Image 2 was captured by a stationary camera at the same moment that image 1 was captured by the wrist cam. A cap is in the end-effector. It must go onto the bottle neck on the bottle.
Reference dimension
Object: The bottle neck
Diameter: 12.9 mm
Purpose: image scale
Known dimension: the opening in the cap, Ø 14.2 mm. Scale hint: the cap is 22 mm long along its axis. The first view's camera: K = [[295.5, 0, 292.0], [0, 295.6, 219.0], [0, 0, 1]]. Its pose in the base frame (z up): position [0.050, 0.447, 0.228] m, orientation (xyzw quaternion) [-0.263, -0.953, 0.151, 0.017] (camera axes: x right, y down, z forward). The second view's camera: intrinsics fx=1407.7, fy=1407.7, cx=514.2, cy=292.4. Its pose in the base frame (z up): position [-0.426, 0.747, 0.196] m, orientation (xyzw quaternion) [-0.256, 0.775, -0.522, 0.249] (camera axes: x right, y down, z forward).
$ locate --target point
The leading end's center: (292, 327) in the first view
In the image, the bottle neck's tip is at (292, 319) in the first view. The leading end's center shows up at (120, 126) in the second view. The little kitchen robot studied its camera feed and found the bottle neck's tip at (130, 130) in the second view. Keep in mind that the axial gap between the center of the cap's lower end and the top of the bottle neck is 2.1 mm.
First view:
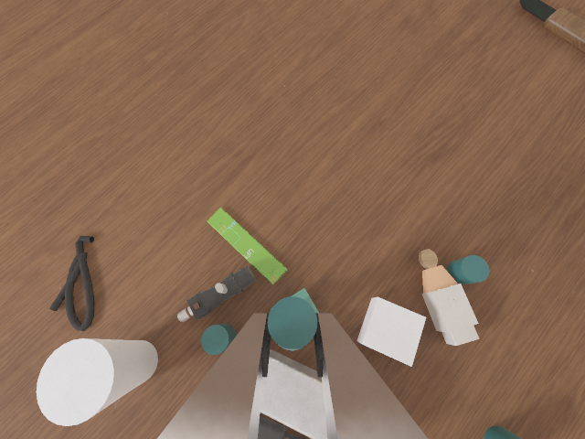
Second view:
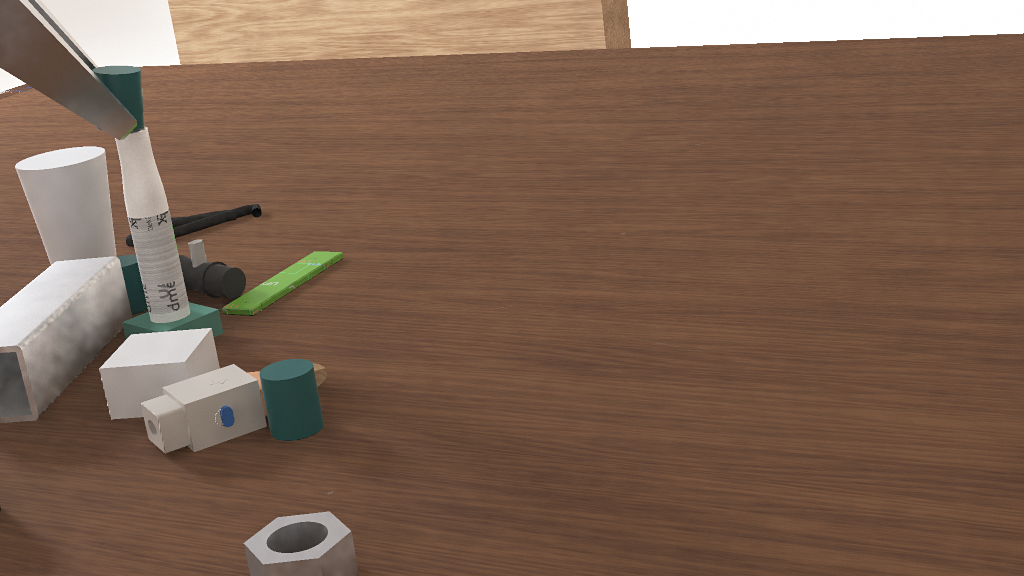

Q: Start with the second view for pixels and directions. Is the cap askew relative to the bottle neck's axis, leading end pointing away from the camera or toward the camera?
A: away

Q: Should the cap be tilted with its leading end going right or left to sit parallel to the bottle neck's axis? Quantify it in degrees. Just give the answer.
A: 8° right

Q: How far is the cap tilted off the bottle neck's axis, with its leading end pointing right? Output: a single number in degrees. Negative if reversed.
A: -8

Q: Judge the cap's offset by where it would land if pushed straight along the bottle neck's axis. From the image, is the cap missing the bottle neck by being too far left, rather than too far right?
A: Yes

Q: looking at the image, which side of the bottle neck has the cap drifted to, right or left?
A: left
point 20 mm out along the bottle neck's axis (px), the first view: (289, 320)
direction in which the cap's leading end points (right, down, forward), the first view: [0.00, 0.43, 0.90]
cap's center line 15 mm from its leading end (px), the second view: (118, 88)
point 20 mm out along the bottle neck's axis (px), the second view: (119, 80)
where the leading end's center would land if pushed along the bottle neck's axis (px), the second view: (121, 131)
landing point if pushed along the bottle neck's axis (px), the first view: (292, 327)

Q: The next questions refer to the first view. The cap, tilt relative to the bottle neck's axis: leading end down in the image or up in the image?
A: down
